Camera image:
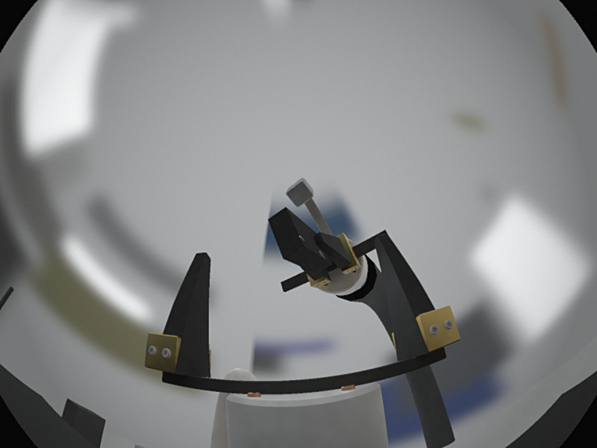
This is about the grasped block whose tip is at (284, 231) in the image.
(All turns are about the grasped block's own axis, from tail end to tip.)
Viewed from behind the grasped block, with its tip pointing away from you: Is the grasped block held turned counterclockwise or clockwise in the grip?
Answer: Clockwise
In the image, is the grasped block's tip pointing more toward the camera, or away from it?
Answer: Toward
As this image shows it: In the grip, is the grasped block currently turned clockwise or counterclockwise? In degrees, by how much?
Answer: 5 degrees counterclockwise
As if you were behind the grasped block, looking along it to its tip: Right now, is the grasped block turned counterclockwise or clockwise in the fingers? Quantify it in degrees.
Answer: 5 degrees clockwise
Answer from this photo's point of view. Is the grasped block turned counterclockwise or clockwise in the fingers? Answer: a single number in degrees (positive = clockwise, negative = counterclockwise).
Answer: -5
